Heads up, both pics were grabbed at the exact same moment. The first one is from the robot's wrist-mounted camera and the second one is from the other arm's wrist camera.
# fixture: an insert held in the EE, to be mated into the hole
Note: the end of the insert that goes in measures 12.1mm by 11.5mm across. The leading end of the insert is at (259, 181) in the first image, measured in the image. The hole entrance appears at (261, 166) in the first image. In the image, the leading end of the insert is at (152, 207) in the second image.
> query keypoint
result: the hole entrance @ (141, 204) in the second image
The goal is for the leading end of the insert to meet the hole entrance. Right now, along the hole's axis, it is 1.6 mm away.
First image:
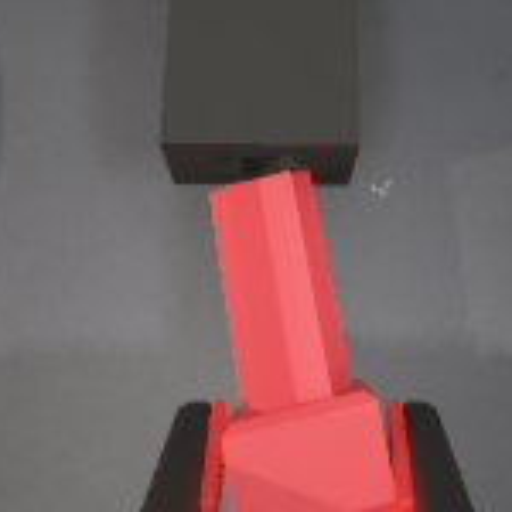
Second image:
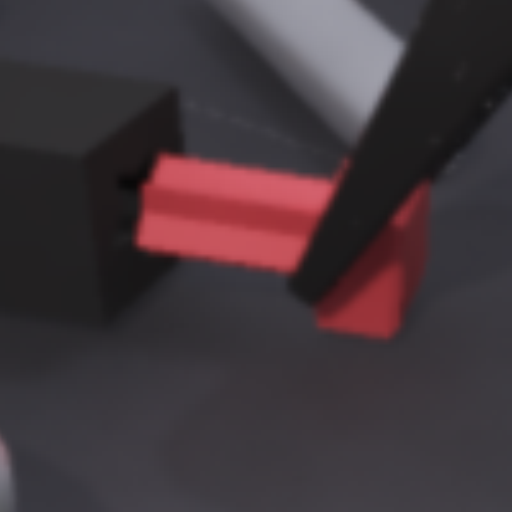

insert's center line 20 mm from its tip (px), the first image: (293, 376)
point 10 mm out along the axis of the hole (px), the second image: (214, 215)
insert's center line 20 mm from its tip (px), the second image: (313, 232)
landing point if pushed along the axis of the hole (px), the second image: (141, 205)
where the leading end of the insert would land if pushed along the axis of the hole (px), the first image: (259, 166)
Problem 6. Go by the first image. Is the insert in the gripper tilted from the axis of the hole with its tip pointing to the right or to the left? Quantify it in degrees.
12 degrees left
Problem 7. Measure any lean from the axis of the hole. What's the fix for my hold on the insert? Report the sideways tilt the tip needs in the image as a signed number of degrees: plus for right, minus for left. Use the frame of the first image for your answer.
12°
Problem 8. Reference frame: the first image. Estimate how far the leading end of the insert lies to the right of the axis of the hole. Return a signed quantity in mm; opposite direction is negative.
0
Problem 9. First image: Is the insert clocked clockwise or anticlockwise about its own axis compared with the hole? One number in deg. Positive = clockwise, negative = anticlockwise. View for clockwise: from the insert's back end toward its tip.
-2
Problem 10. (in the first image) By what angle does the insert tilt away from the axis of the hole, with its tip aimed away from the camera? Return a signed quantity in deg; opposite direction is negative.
-7
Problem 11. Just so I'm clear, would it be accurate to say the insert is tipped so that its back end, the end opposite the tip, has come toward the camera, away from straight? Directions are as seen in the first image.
No
